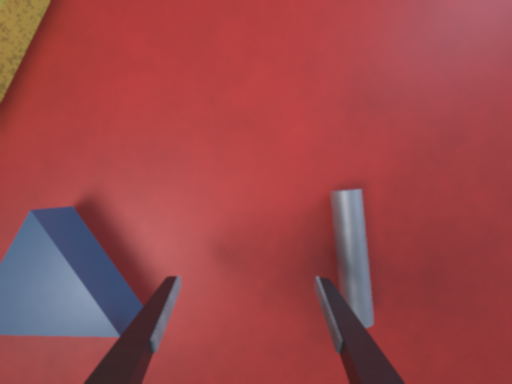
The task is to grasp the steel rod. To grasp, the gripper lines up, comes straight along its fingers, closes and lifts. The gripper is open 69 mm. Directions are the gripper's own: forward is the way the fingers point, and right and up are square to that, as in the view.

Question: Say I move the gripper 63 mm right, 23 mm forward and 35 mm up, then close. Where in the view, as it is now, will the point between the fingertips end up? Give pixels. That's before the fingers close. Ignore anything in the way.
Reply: (362, 203)

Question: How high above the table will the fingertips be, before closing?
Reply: 24 mm

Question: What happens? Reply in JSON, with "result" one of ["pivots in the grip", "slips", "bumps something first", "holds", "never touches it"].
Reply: {"result": "never touches it"}
